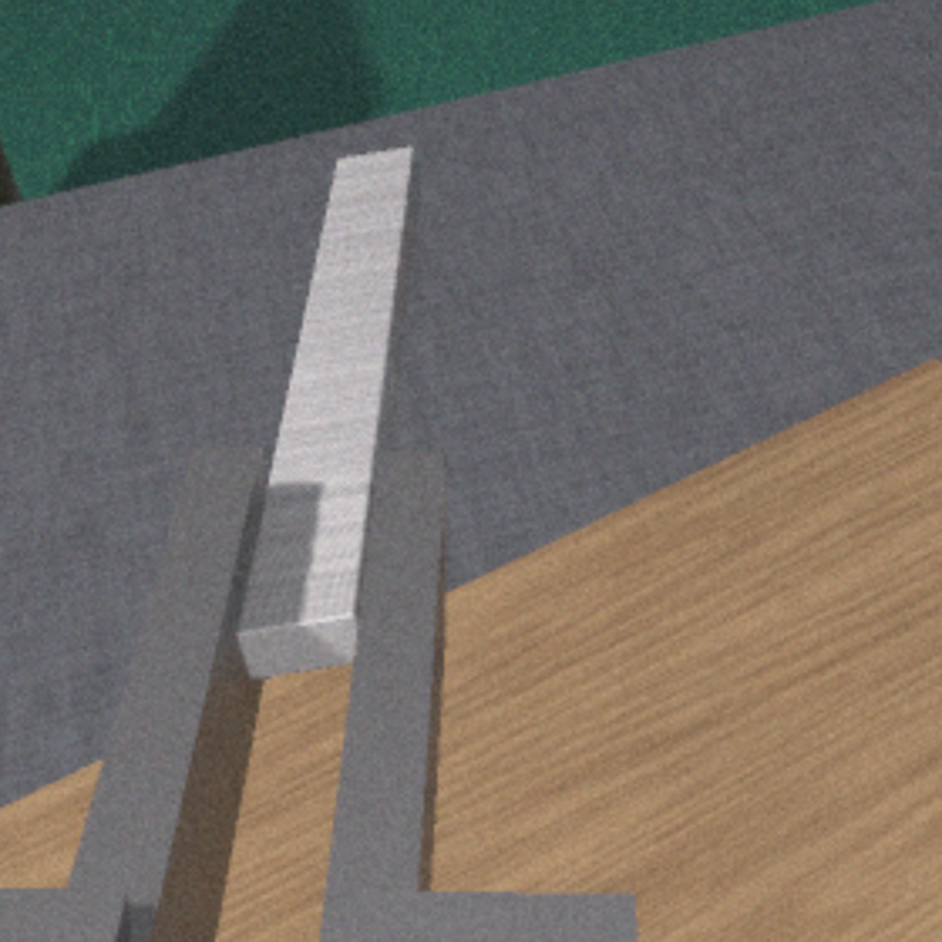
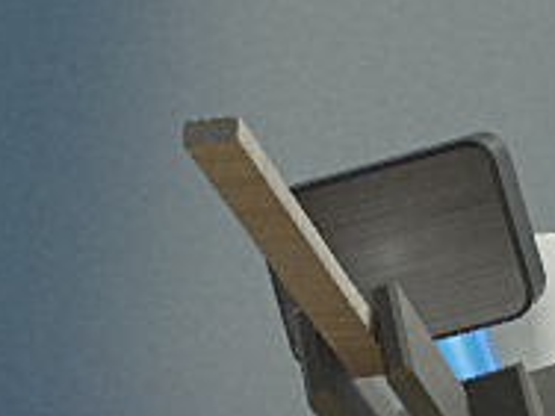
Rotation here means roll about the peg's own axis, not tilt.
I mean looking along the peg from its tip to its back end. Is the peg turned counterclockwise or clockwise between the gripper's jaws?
Clockwise
